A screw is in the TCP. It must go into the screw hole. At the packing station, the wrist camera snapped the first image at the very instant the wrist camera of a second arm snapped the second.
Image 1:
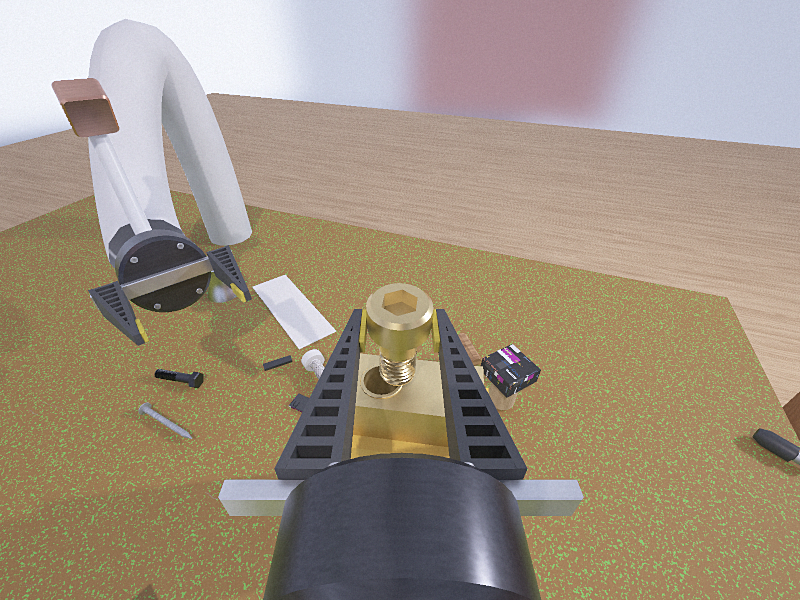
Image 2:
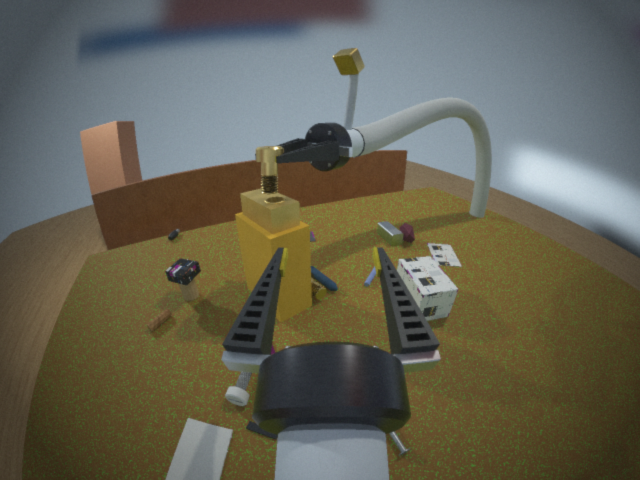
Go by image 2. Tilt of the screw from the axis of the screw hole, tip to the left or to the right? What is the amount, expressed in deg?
3° left

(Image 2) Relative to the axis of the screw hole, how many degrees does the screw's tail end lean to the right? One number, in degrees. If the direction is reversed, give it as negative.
3

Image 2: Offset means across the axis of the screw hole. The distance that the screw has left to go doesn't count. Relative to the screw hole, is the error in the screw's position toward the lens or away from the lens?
Away from the lens

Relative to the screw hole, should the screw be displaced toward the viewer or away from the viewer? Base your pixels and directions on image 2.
Toward the viewer

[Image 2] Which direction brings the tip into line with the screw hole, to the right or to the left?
Right

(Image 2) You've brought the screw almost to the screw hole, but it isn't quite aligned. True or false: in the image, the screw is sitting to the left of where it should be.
True

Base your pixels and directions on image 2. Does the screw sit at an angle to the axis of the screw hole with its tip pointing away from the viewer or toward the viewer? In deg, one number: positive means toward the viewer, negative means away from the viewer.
3

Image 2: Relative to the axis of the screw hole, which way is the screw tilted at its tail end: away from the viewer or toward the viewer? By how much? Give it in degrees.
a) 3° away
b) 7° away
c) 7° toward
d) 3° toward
a

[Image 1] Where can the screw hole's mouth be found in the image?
[381, 379]

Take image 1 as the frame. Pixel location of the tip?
[397, 371]

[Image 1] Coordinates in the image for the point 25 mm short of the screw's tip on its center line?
[398, 342]

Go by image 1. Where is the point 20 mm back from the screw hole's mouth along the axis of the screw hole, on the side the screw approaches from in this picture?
[381, 355]

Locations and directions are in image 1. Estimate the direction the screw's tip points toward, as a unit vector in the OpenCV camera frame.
[-0.02, 0.73, 0.68]

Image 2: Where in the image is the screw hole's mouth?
[275, 199]

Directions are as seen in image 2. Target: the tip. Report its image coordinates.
[269, 192]

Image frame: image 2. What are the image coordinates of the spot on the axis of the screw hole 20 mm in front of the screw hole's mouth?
[274, 182]

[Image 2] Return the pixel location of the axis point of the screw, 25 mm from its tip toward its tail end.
[269, 171]

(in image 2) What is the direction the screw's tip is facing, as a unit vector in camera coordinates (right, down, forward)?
[-0.05, 0.91, 0.40]

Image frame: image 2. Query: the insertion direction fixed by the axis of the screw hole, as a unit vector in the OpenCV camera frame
[-0.01, 0.89, 0.46]

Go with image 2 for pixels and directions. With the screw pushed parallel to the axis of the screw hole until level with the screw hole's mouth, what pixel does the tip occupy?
[270, 198]

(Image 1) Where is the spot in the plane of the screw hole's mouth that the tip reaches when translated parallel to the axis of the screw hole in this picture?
[397, 379]
